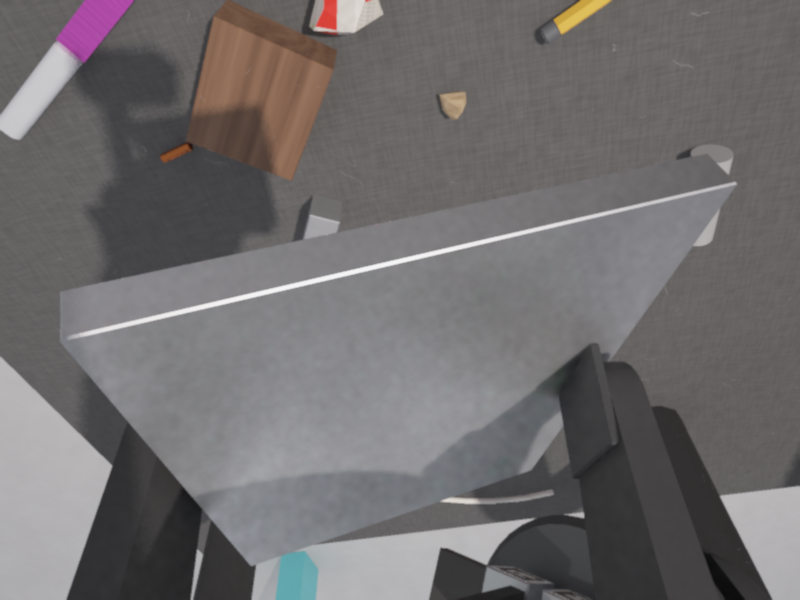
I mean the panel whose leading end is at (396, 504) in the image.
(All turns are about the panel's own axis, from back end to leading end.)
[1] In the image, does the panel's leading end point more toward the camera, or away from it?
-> away
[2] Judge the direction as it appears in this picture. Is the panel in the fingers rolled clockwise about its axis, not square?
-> no
